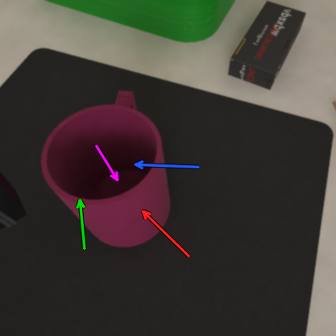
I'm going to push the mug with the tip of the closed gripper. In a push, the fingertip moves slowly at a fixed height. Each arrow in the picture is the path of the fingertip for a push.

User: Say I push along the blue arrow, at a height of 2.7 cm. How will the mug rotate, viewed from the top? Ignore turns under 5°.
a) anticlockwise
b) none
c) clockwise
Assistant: a
